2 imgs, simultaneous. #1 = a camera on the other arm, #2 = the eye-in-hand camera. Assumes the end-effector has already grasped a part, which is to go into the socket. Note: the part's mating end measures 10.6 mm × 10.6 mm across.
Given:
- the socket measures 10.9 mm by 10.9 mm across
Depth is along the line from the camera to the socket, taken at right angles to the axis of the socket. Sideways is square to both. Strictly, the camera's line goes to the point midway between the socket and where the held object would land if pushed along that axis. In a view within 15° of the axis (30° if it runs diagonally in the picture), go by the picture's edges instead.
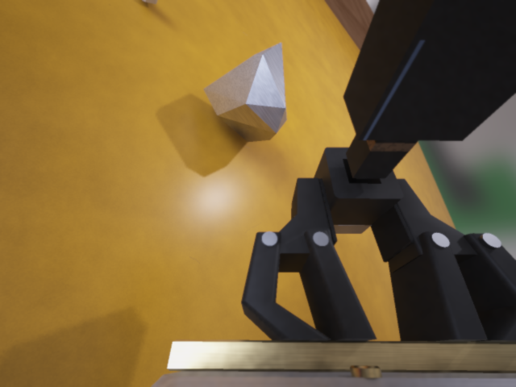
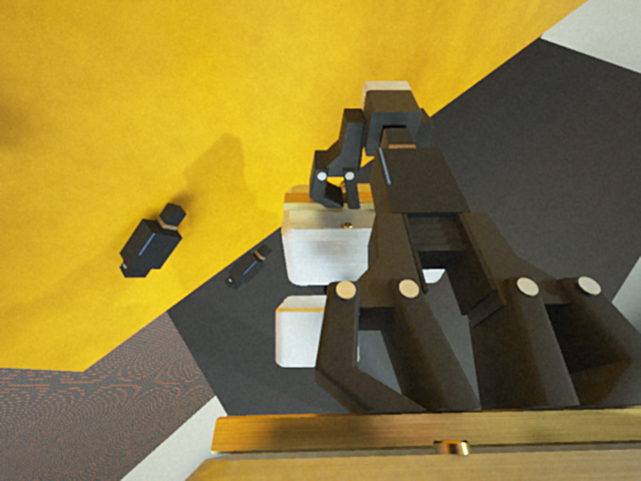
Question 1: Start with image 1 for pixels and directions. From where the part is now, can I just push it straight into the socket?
Yes. It's lined up and straight, so push it straight in.
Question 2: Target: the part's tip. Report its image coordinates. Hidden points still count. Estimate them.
[364, 166]
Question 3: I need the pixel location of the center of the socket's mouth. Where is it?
[361, 170]
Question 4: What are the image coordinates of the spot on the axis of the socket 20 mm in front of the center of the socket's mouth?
[392, 124]
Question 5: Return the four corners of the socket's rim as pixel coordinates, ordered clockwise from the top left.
[342, 158], [372, 159], [381, 183], [349, 183]
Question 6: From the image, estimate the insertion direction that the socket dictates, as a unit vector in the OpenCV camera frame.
[-0.01, 0.53, 0.85]
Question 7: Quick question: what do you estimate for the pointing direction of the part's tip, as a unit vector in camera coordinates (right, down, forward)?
[-0.01, 0.53, 0.85]
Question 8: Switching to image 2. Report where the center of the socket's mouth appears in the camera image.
[392, 135]
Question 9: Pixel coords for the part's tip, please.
[393, 138]
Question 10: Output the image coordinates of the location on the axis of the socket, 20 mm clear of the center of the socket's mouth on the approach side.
[400, 162]
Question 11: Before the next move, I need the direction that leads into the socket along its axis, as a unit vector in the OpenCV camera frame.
[-0.02, -0.80, 0.60]
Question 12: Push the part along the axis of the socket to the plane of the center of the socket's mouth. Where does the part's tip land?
[392, 135]
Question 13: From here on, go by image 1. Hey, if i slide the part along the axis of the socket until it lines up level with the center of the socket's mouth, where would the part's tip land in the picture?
[361, 170]
